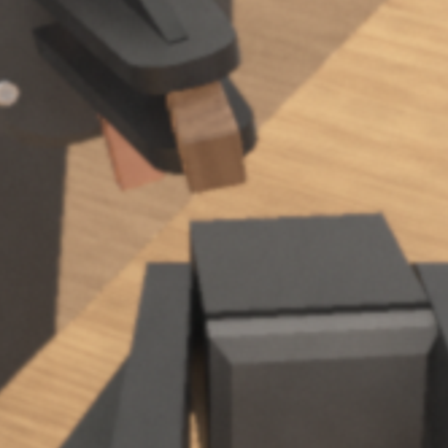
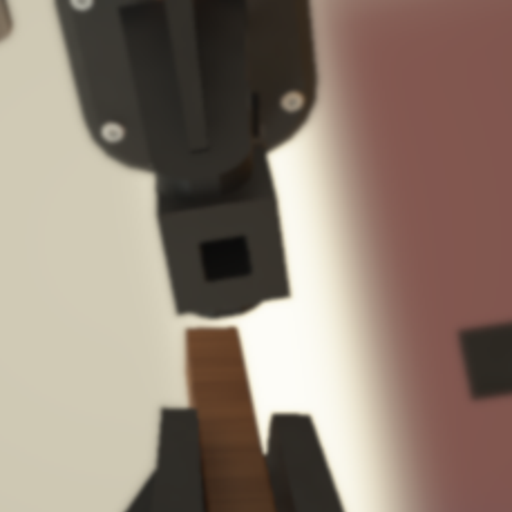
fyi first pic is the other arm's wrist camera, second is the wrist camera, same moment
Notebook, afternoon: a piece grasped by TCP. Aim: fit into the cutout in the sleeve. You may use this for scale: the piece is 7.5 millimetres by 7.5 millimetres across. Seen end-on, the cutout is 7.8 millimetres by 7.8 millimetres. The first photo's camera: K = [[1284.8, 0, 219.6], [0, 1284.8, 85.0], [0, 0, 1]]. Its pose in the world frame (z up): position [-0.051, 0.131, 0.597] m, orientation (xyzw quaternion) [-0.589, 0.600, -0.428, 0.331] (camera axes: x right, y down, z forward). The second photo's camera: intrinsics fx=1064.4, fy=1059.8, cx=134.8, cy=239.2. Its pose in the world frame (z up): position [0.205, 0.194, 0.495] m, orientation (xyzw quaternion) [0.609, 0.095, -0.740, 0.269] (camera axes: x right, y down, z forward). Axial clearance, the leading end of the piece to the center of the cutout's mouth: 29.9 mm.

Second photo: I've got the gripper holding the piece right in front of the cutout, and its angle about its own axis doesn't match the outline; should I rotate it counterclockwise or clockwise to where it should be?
Rotate it 9° counterclockwise.
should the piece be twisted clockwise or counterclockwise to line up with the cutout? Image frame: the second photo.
counterclockwise
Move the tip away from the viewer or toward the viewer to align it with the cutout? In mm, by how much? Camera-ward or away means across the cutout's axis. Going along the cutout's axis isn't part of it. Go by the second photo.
Away, 4 mm
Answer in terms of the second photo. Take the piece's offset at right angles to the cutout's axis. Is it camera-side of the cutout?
Yes.
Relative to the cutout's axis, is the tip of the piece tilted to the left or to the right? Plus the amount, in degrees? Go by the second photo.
Left, 2 degrees
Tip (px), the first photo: (214, 162)
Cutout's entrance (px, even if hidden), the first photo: (284, 301)
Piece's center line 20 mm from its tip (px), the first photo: (198, 112)
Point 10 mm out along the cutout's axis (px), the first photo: (271, 258)
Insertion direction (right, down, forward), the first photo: [0.10, 0.32, -0.94]
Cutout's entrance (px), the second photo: (225, 259)
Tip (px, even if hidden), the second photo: (211, 347)
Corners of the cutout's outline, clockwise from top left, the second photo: (198, 242), (246, 234), (252, 275), (205, 283)
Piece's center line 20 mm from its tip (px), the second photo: (225, 440)
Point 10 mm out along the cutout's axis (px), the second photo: (230, 292)
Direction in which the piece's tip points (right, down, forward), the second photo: [-0.02, -0.47, 0.88]
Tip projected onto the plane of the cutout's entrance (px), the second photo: (200, 239)
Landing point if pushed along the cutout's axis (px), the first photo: (242, 273)
